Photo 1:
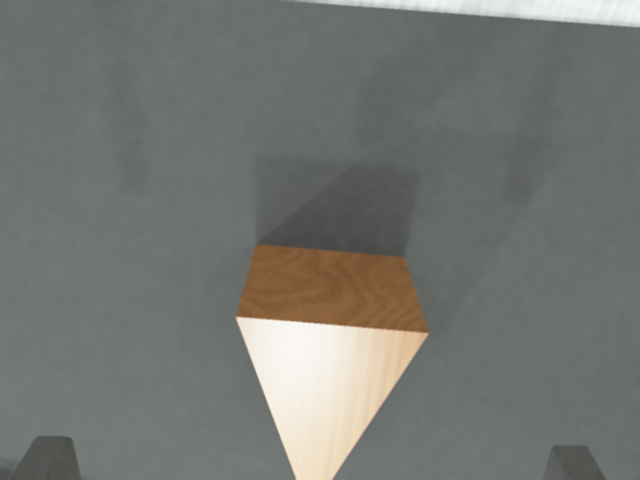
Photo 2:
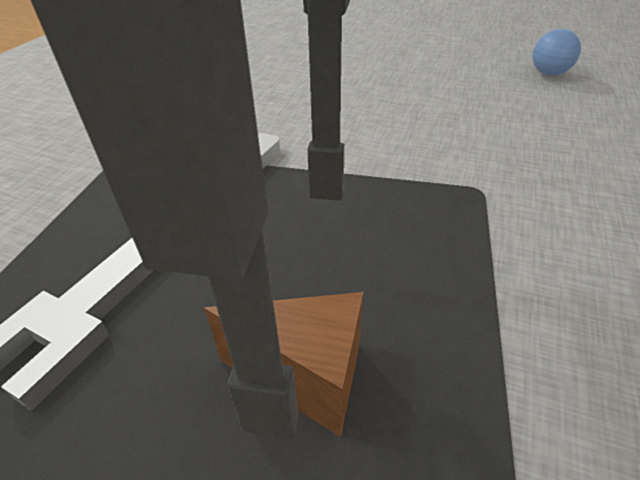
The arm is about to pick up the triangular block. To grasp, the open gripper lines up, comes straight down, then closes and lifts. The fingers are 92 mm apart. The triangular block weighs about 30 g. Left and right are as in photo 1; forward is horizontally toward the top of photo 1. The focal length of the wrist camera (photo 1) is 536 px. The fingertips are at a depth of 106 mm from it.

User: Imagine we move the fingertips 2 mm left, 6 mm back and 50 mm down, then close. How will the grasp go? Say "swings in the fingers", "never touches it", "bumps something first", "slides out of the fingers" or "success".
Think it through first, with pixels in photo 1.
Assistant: Open fingertips: (146, 339) and (468, 345)
Their height above the table: 11 mm
Way in: clear.
The fingers overlap it by 27 mm from their tips.
Width at the pads: 29 mm
Once gripped, the pads press on it about 20° from head-on.
Weight: about 30 g
Center of mass: (323, 347), 4 mm horizontally from the middle of where it's gripped
The pads can hold that.
Answer: success

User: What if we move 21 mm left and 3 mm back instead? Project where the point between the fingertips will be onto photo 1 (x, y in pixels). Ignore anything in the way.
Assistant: (206, 475)

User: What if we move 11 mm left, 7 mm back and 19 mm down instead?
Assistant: (265, 424)
